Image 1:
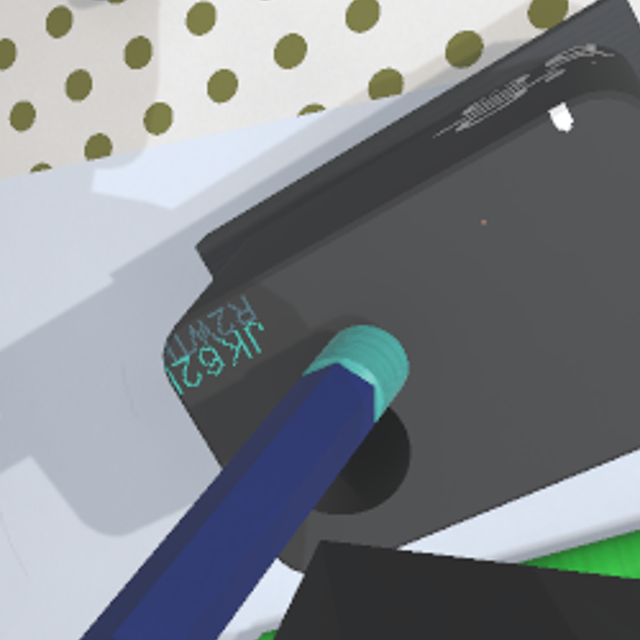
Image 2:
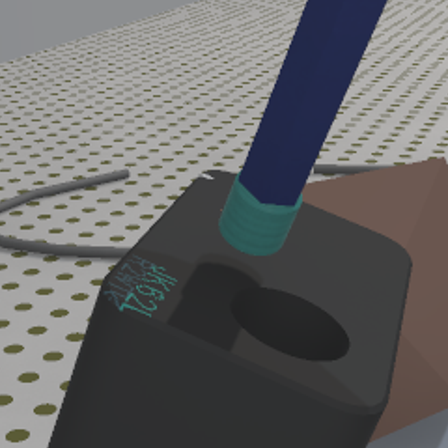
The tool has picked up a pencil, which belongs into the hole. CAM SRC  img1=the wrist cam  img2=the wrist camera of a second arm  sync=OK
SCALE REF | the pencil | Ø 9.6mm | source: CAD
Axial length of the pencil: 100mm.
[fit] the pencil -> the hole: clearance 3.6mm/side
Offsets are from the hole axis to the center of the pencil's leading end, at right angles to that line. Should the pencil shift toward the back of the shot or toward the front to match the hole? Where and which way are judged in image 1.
Toward the back

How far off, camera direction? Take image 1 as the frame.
14 mm too close to the camera.

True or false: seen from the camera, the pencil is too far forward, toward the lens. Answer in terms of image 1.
True

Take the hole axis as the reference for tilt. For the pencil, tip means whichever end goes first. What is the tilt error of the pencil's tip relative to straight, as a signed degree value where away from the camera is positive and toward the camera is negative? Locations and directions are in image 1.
-14°

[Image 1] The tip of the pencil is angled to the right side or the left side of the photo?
It is angled to the right side.

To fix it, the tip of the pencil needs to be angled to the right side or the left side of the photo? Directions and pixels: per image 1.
It needs to be angled to the left side.
